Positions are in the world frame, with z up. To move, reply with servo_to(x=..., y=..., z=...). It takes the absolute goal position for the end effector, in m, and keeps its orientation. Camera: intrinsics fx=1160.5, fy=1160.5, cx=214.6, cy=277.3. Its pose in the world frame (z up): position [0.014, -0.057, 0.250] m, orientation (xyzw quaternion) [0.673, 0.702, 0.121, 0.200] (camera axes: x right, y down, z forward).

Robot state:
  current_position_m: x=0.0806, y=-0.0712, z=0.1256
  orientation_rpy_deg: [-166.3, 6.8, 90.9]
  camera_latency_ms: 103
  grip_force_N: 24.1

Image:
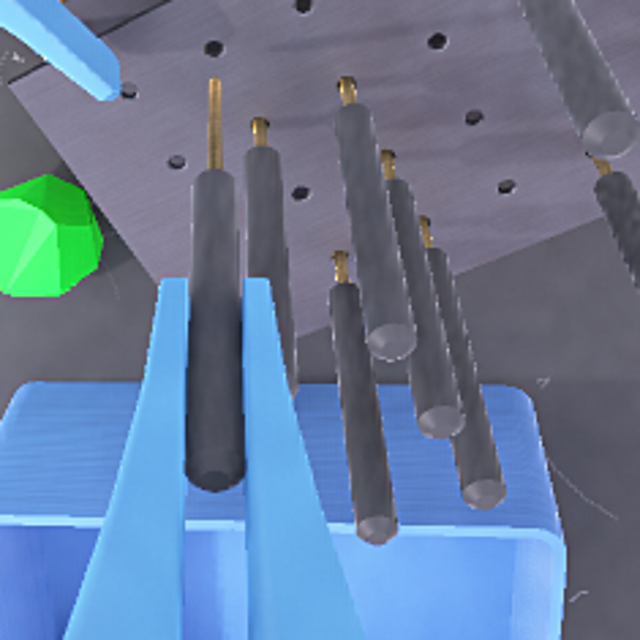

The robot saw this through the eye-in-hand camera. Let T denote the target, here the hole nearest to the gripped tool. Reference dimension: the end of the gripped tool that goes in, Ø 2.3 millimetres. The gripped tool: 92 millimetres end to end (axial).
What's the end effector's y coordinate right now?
-0.0712
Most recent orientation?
[-166.3, 6.8, 90.9]
